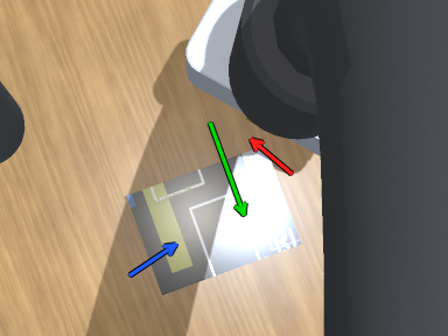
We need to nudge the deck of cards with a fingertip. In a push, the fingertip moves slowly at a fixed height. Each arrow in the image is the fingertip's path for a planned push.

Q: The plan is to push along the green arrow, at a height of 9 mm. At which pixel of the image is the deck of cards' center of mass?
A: (213, 219)

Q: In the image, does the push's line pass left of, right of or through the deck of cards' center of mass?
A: Right of it

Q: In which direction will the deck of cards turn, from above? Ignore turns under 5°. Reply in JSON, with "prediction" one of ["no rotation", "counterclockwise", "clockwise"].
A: {"prediction": "clockwise"}
